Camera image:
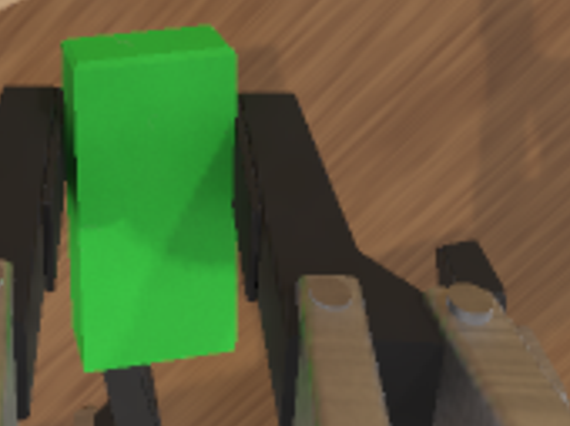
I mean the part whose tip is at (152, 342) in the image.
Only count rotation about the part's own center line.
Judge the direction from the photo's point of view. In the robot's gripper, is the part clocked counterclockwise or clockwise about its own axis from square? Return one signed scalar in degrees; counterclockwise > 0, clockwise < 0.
14

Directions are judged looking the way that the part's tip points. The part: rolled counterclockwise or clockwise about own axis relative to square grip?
Counterclockwise
